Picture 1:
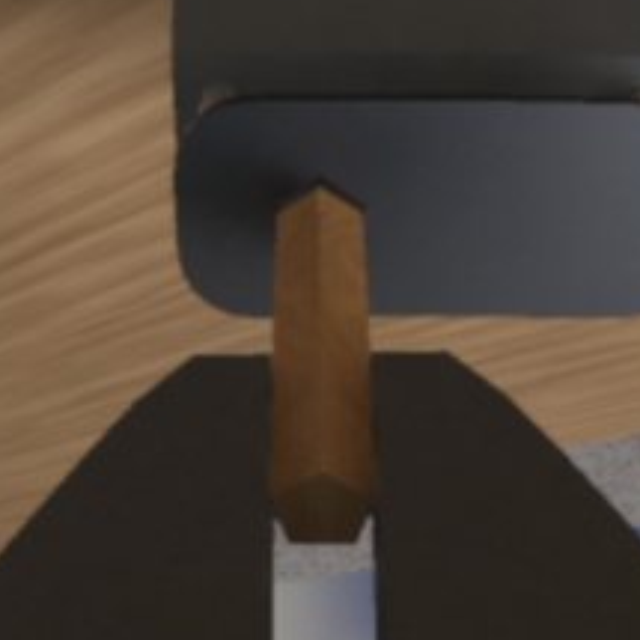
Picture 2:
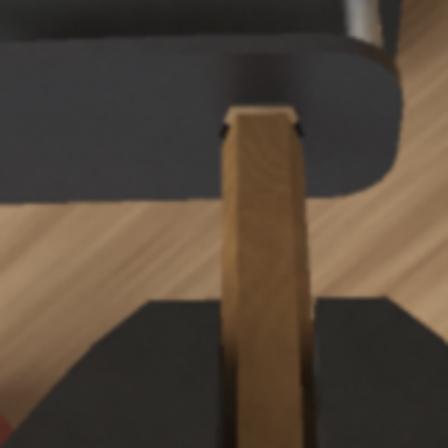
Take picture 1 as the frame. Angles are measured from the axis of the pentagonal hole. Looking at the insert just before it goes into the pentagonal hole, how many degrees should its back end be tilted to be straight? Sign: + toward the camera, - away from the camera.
+8°
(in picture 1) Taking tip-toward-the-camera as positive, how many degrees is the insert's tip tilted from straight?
8 degrees
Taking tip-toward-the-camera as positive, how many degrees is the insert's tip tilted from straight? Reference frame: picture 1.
8 degrees
